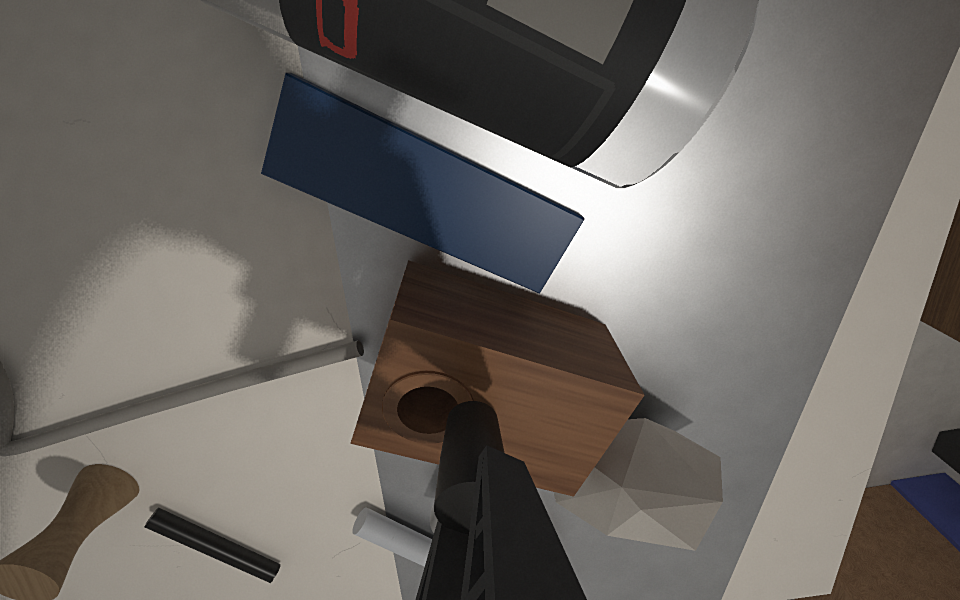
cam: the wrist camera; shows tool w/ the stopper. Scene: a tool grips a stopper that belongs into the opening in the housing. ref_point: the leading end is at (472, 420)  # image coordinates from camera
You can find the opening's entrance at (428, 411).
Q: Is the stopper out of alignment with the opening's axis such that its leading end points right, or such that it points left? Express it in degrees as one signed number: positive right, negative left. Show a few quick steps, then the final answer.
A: Leading end at (472, 420)
30 mm back along its center line: (472, 497)
If it were straight, that would be at (474, 498)
The difference has a component of 1.2 px left
At about 3.63 px/mm, that's 1.2 / 3.63 = 0.3 mm
Its rear end leans asin(0.3 / 30) = 1° that way, so its leading end points right
So: 1
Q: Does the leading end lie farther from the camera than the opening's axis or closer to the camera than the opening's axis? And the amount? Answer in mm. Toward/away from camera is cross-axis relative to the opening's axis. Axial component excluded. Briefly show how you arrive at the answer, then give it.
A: Leading end at (472, 420), opening at (428, 411)
Gap along the axis ≈ 0.3 mm
Pushed straight in, it lands at (472, 419)
Its miss has a component of 7.7 px farther from the camera
Scale that way ≈ 2.27 px/mm
Offset = 7.7 / 2.27 = 3.4 mm
So: Farther, 3.4 mm
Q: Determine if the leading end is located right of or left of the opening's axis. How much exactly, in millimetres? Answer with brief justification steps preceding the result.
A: Leading end at (472, 420), opening at (428, 411)
Gap along the axis ≈ 0.3 mm
Pushed straight in, it lands at (472, 419)
Its miss has a component of 44.7 px right
Scale that way ≈ 2.99 px/mm
Offset = 44.7 / 2.99 = 14.9 mm
So: Right, 14.9 mm
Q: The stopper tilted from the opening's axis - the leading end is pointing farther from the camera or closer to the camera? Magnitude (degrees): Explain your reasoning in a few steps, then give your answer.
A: If it were straight, the stopper would be seen about 43° from end-on
It's seen about 43° from end-on
Its rear end leans 43 - 43 = 0°
So: 0°
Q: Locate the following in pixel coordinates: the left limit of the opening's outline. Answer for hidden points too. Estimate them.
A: (397, 410)
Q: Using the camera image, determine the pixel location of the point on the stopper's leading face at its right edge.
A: (497, 421)
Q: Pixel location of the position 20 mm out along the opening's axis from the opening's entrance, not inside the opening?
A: (422, 458)
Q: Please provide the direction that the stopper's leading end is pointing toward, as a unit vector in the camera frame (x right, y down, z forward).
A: [-0.02, -0.46, 0.89]
